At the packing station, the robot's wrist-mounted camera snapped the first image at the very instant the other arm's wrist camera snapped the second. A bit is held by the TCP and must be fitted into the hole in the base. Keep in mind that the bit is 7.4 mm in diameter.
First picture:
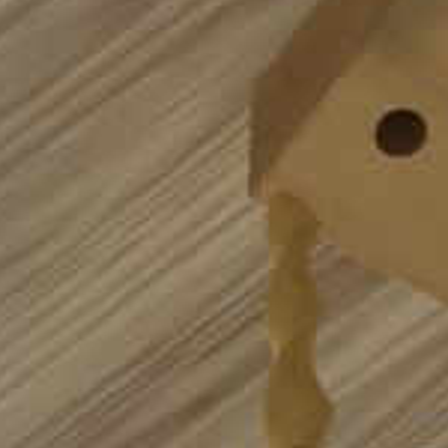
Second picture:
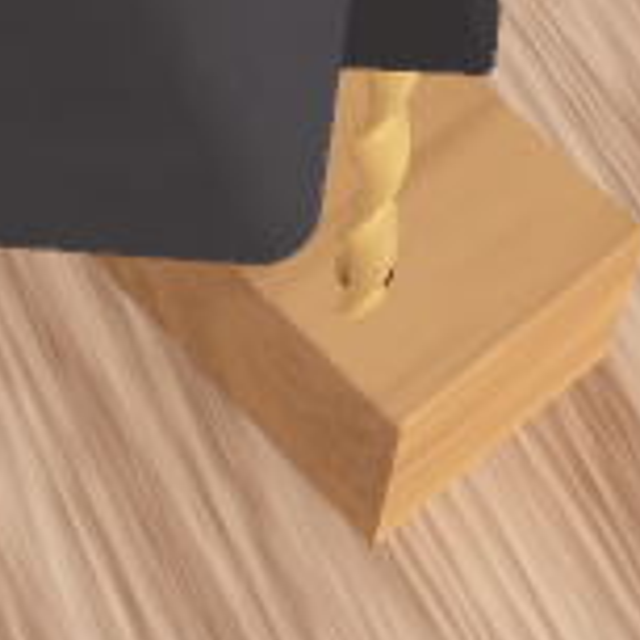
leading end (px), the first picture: (293, 208)
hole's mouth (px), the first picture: (401, 133)
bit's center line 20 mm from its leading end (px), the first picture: (296, 295)
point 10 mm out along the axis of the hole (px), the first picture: (407, 169)
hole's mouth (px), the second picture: (363, 269)
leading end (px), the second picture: (360, 302)
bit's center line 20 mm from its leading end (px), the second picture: (370, 210)
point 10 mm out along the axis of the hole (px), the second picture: (371, 228)
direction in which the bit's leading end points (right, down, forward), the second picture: [0.01, 0.63, 0.78]
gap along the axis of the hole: 16.9 mm
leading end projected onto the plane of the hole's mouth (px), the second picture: (346, 370)
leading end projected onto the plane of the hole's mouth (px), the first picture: (292, 144)

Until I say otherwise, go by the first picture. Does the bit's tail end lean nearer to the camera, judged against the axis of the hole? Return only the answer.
yes

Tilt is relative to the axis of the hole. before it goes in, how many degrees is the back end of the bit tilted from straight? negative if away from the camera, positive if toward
+3°

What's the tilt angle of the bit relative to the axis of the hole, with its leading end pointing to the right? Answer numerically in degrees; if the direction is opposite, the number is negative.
-1

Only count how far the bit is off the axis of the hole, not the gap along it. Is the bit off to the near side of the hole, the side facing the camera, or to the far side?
near

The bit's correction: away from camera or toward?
Away from the camera.
